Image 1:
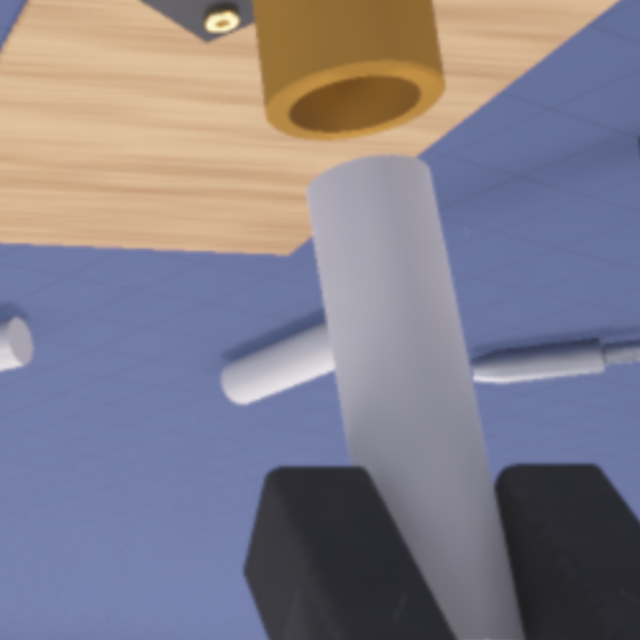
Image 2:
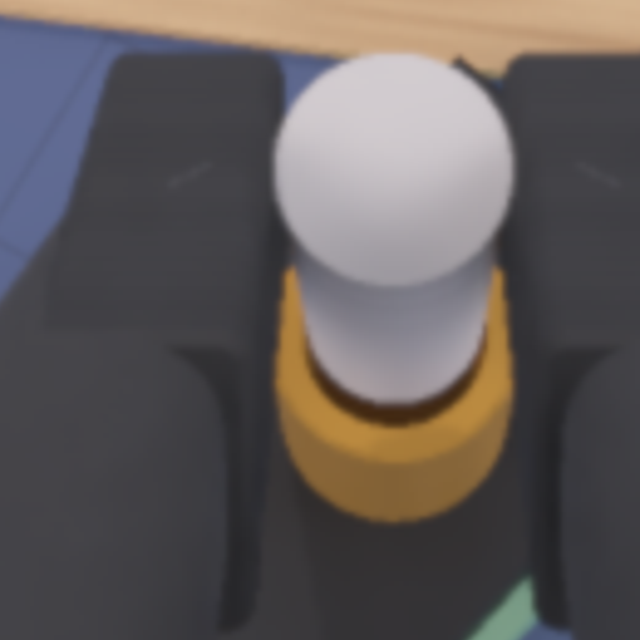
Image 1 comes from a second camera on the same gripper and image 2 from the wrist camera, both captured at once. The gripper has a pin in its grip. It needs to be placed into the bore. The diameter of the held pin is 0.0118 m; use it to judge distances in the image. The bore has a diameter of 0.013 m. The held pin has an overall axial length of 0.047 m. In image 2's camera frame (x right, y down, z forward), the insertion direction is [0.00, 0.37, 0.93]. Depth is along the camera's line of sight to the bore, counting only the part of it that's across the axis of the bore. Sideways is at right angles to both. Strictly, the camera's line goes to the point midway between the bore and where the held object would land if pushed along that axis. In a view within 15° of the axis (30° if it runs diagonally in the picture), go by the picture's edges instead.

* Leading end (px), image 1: (367, 183)
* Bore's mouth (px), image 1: (354, 105)
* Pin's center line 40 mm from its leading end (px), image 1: (437, 571)
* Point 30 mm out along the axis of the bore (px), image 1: (390, 384)
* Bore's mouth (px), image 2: (394, 335)
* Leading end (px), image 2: (394, 313)
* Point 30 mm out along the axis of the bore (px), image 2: (394, 214)
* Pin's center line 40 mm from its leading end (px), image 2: (393, 196)
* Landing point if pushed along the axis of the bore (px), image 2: (394, 345)
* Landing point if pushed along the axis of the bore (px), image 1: (356, 102)
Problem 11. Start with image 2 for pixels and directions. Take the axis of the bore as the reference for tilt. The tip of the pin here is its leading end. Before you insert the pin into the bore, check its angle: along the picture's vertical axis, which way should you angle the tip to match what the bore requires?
Down
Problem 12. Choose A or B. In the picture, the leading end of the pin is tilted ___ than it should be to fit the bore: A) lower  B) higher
B
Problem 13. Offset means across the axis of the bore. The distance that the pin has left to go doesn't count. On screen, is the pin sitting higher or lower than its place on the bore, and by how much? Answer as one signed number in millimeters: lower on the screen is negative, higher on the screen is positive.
-1 mm
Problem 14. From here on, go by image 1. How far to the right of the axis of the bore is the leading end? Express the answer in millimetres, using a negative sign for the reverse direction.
0
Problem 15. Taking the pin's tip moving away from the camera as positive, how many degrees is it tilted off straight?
5°
